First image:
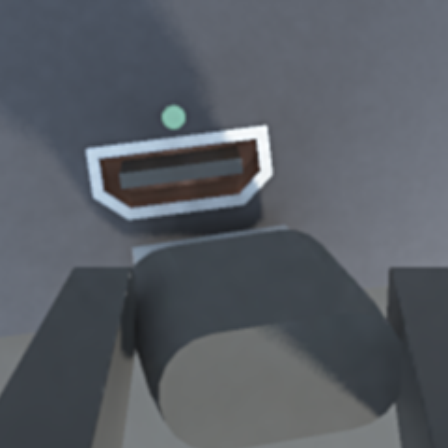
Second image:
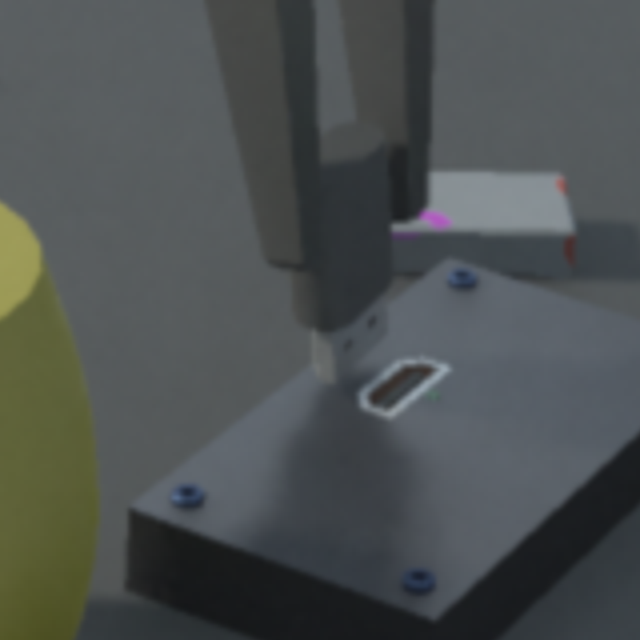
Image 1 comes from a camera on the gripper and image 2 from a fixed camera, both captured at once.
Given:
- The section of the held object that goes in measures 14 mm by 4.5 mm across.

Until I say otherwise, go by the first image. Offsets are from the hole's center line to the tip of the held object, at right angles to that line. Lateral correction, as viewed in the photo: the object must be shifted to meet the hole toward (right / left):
Left
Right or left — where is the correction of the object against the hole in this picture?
Left
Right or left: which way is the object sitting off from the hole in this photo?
right
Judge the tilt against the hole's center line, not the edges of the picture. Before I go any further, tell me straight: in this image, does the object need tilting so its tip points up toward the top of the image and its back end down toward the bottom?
No
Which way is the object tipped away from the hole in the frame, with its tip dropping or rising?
rising
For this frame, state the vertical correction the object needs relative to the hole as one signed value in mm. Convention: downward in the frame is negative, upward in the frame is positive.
+7 mm
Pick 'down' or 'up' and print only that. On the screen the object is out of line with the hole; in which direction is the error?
down
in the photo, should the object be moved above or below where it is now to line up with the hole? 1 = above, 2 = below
1
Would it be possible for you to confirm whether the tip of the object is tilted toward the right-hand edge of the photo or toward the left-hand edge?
It is tilted toward the left-hand edge.
